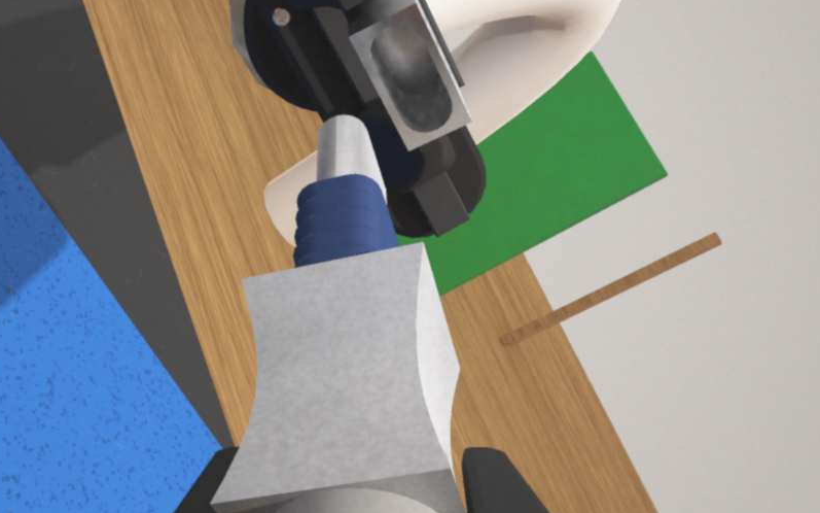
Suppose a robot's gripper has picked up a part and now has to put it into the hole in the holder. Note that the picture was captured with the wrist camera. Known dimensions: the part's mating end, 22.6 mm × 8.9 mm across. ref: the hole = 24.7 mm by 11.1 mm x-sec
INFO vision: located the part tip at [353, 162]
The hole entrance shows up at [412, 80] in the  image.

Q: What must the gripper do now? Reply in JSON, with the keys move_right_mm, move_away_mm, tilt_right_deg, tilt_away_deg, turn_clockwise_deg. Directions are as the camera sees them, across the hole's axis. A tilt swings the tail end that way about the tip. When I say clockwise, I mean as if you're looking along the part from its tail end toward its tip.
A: {"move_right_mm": 13.6, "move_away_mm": -5.4, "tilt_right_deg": 2, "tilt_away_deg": -10, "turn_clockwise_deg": -12}
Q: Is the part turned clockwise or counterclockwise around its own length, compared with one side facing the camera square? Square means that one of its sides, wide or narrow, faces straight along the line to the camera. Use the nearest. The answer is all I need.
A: counterclockwise
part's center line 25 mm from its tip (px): [355, 256]
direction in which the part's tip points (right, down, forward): [0.01, -0.64, 0.77]
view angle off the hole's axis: 21 degrees
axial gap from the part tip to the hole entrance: 22.2 mm
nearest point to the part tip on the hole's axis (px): [423, 124]
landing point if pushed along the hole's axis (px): [350, 115]
